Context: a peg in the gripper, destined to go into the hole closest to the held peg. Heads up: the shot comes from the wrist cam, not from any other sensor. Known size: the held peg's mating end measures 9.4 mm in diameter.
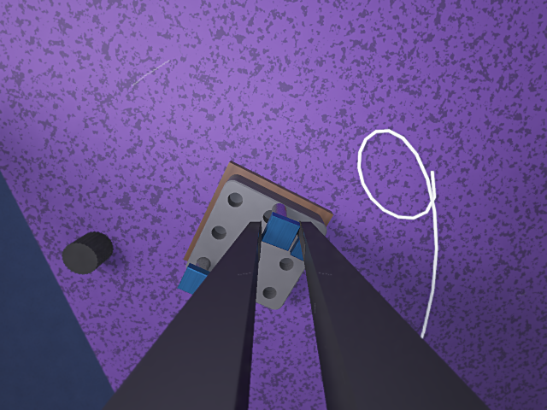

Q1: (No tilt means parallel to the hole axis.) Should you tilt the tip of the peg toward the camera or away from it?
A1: away

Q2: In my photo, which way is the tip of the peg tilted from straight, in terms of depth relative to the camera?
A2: Toward the camera

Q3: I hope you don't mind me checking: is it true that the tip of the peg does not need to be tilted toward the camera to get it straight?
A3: Yes

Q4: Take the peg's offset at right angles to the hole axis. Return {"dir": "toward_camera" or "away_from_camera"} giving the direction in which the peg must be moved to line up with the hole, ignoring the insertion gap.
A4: {"dir": "away_from_camera"}

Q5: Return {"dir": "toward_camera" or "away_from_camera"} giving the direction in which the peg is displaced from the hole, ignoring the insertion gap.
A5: {"dir": "toward_camera"}

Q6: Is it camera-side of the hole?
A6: Yes.

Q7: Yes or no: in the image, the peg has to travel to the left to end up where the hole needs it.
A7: Yes
